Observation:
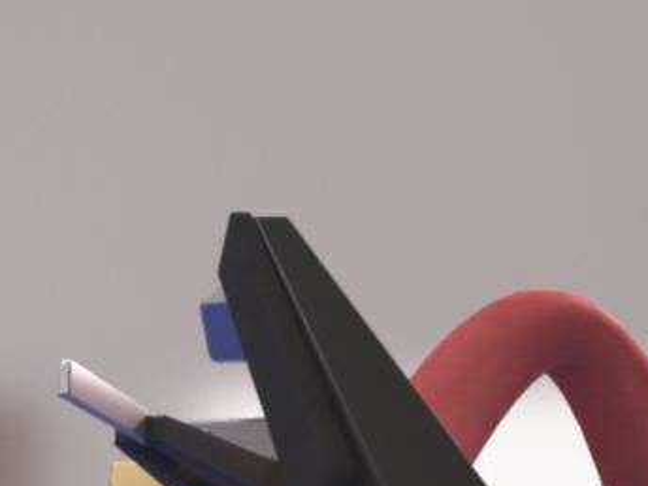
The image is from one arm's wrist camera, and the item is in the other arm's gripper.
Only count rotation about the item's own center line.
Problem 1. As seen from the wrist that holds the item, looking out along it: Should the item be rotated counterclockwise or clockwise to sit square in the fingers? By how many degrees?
Counterclockwise, 3°
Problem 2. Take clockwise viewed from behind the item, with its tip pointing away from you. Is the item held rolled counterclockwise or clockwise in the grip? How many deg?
Clockwise, 3°
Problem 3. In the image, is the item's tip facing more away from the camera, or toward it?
Toward
